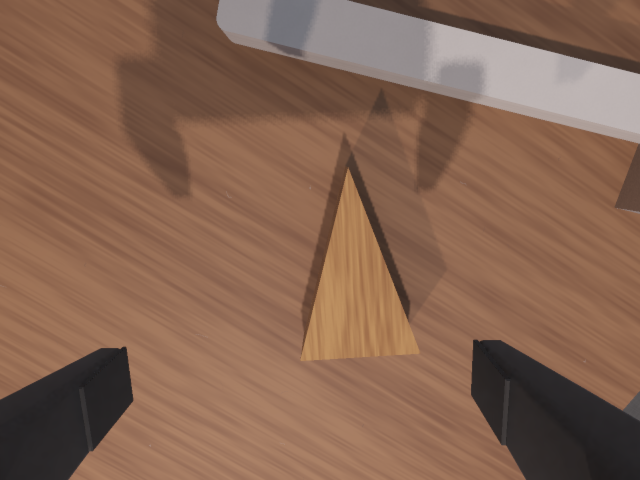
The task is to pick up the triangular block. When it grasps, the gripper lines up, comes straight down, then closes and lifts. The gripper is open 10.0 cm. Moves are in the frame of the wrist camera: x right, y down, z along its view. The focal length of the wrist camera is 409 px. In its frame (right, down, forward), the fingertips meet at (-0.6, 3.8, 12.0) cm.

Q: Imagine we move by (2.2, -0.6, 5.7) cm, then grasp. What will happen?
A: The fingers miss it, and close on air.
